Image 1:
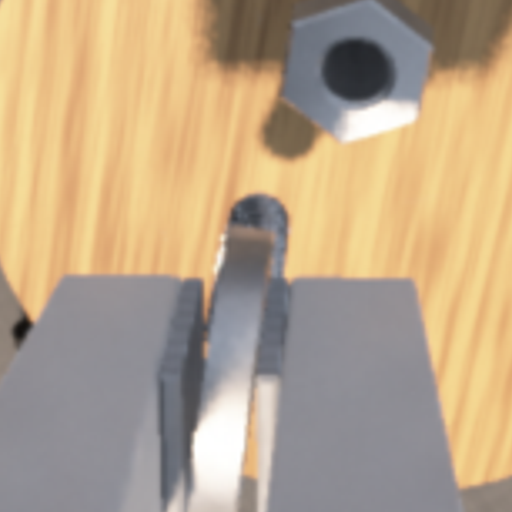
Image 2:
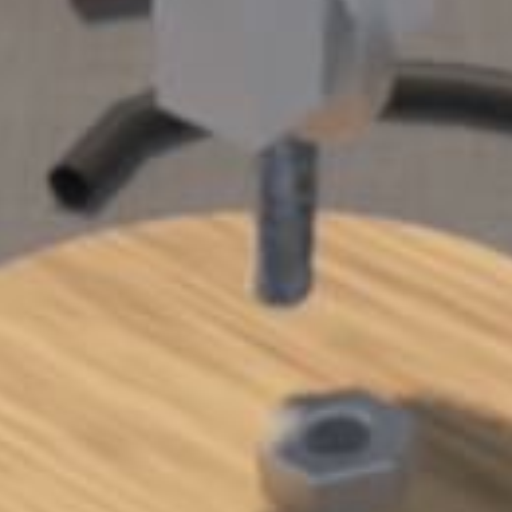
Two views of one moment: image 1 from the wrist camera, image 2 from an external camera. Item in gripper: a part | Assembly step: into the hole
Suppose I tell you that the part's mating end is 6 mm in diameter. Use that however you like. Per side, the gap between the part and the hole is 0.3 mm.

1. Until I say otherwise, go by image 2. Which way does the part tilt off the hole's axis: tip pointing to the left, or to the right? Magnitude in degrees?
6 degrees left
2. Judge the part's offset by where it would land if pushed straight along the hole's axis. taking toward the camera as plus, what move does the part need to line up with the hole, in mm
+14.8 mm
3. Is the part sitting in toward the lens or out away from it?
out
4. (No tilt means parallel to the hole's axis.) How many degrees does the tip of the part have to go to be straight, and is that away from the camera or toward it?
6°, toward the camera
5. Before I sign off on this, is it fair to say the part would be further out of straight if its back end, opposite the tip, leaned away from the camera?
No
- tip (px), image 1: [259, 220]
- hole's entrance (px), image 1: [355, 74]
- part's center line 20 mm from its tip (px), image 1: [243, 311]
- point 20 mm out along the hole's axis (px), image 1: [350, 176]
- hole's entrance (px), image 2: [336, 430]
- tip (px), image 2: [281, 291]
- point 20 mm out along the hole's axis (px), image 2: [320, 251]
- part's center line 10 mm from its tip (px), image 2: [284, 208]
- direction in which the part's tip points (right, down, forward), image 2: [-0.06, 0.73, 0.68]
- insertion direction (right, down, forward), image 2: [0.06, 0.79, 0.61]
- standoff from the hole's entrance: 6.3 mm
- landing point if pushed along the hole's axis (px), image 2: [286, 345]
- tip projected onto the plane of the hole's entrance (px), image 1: [263, 187]
